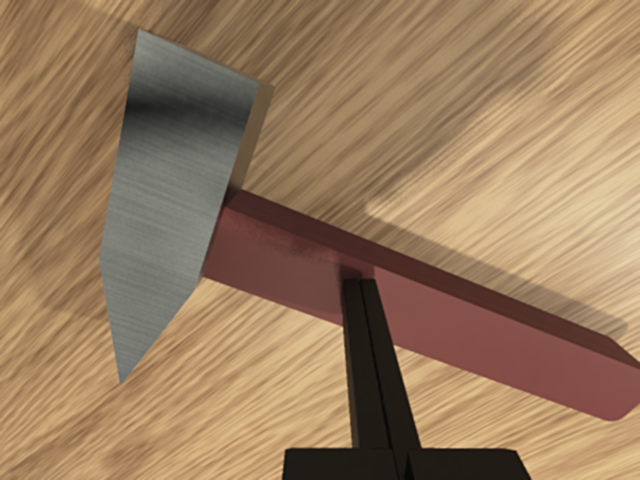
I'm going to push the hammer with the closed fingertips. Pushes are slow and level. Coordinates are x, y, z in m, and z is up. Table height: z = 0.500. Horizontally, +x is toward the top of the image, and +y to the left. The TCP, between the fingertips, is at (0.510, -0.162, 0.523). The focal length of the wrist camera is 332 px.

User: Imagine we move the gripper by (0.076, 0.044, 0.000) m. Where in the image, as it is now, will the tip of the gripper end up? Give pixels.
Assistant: (179, 16)

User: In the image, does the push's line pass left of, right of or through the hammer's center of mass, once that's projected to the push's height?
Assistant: Right of it

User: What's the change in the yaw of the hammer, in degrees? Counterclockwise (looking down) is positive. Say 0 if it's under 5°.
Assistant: 22

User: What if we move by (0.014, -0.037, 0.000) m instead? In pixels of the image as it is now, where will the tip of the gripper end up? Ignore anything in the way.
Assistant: (482, 260)

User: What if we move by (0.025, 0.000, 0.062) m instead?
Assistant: (416, 411)

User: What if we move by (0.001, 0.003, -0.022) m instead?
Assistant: (345, 266)

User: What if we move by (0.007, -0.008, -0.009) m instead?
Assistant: (381, 266)

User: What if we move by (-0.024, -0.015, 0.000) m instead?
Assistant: (397, 357)

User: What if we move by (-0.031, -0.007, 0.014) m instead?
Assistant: (380, 406)
